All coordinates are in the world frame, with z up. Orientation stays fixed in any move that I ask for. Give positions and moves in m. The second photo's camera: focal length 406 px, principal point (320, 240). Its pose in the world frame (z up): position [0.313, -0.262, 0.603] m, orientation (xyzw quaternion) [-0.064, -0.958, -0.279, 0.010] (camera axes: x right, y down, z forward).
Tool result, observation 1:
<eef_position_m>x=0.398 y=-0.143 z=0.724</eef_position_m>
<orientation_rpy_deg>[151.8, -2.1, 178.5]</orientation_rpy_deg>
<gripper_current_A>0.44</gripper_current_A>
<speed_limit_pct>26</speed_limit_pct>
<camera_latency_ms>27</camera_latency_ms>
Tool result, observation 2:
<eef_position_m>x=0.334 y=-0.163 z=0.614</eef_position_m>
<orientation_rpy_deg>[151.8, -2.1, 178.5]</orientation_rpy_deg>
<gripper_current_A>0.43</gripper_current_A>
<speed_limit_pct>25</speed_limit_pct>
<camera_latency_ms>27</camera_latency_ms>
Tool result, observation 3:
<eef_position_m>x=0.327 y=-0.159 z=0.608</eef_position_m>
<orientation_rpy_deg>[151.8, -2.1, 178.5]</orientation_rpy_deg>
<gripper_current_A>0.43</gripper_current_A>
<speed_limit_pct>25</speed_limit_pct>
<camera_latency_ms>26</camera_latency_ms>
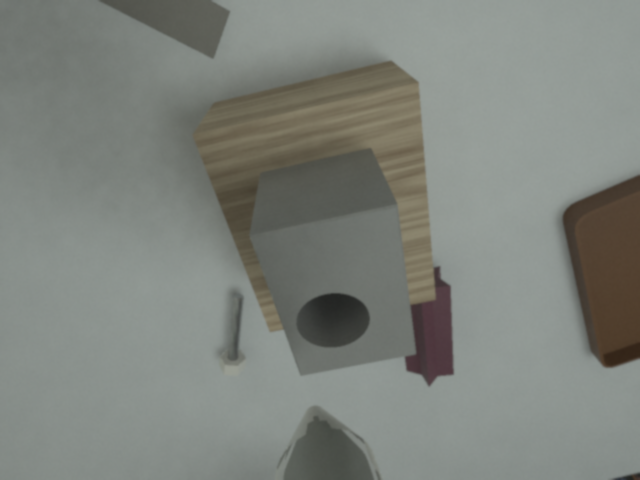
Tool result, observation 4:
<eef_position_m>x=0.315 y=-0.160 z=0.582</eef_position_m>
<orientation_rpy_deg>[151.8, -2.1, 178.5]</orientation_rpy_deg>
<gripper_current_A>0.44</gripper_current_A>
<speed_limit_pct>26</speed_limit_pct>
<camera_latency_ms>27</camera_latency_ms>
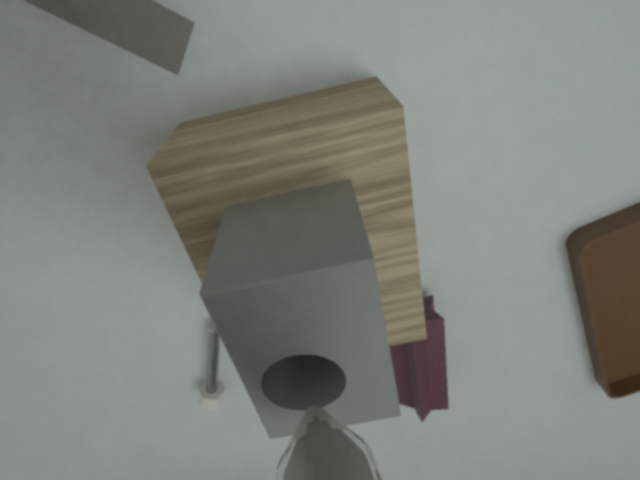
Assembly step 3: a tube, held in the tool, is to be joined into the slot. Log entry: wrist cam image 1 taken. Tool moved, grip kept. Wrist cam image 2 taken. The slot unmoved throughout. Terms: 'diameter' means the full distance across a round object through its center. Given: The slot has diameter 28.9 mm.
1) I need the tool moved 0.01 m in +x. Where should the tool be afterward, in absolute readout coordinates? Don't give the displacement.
x=0.325 y=-0.160 z=0.582
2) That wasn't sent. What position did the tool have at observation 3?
x=0.327 y=-0.159 z=0.608
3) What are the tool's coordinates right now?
x=0.315 y=-0.160 z=0.582
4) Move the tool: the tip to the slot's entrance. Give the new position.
x=0.317 y=-0.169 z=0.576
